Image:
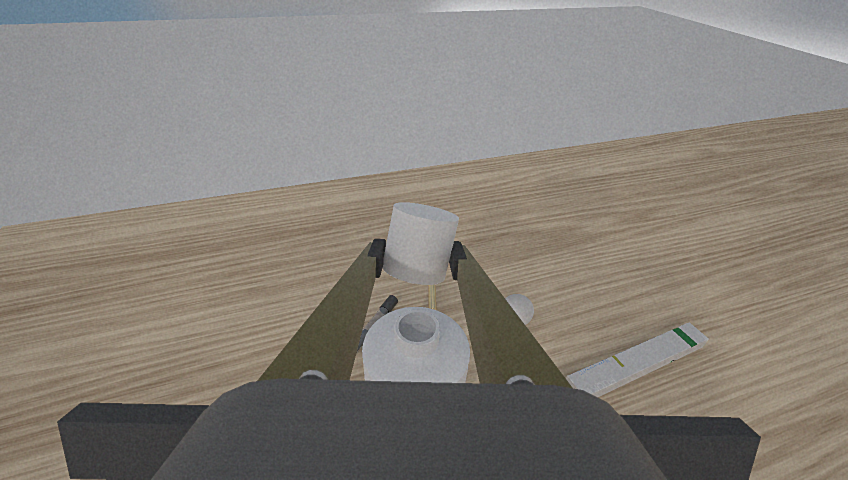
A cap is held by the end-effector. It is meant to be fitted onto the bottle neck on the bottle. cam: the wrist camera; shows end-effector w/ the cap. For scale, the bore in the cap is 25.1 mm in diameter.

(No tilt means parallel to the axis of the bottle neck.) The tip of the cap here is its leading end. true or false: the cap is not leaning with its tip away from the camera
true
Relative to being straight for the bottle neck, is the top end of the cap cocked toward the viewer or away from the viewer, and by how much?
Away from the viewer, 24°
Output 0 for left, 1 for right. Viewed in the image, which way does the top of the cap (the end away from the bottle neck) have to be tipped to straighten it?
0
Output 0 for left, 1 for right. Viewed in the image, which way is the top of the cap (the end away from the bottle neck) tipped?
1
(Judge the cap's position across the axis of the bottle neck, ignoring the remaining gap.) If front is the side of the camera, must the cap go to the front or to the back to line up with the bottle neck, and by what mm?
To the back, 3.7 mm.
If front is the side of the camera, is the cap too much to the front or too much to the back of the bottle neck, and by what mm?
Too much to the front, 3.7 mm.
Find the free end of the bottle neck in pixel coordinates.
[417, 326]
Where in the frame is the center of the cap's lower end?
[413, 271]
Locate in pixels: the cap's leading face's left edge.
[382, 265]
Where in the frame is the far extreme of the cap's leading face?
[412, 261]
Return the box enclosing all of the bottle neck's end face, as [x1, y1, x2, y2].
[395, 309, 439, 344]
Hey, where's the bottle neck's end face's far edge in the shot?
[417, 309]
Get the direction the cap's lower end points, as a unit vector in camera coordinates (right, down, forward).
[-0.20, 0.94, 0.27]
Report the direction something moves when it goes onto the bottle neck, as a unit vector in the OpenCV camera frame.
[-0.04, 0.77, 0.63]
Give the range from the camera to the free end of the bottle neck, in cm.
22.3 cm
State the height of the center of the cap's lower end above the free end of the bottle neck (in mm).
43.6
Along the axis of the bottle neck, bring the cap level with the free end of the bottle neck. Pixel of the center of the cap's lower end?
[411, 332]
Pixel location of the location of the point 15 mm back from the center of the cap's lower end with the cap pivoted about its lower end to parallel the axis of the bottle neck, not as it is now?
[414, 246]
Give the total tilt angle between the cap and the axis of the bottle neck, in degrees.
25
